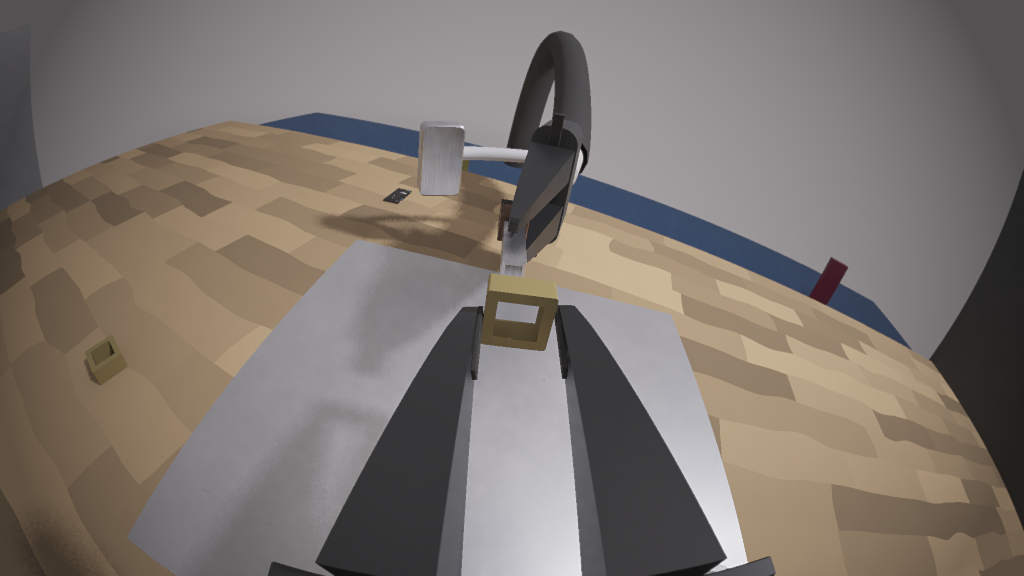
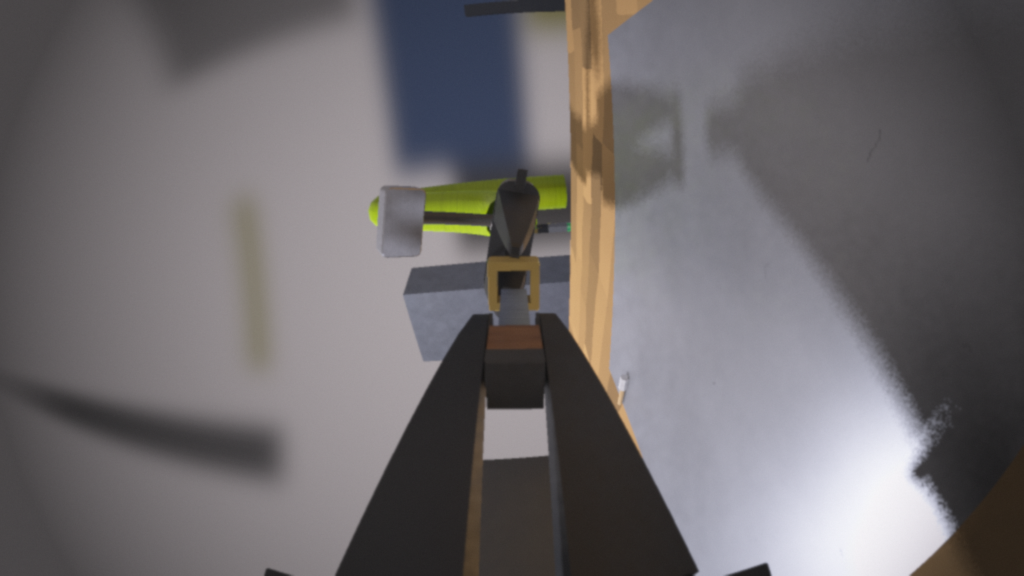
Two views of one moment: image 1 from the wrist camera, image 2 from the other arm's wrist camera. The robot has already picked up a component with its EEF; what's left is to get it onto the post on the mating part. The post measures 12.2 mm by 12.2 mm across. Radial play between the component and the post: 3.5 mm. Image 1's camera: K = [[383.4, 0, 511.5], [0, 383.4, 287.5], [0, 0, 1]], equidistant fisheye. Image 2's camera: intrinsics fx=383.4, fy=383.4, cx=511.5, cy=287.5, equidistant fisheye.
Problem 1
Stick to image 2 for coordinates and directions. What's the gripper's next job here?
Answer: It's lined up and straight, so guide it straight on.

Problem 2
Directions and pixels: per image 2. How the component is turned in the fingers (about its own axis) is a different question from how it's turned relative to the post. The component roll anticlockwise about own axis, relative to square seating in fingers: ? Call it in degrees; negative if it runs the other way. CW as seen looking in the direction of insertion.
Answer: -10
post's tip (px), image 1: [512, 273]
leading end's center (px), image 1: [517, 304]
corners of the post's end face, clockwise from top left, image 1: [505, 264], [522, 266], [520, 281], [503, 279]
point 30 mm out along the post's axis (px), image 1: [512, 309]
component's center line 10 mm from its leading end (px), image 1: [517, 318]
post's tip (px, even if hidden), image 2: [514, 299]
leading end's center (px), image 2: [513, 287]
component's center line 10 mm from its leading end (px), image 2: [513, 281]
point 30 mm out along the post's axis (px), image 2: [513, 281]
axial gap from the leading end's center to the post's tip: 26.0 mm
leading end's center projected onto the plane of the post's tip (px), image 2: [514, 303]
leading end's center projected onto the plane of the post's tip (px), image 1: [517, 273]

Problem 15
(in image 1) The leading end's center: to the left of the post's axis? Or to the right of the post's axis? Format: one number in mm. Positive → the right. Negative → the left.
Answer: 2.3
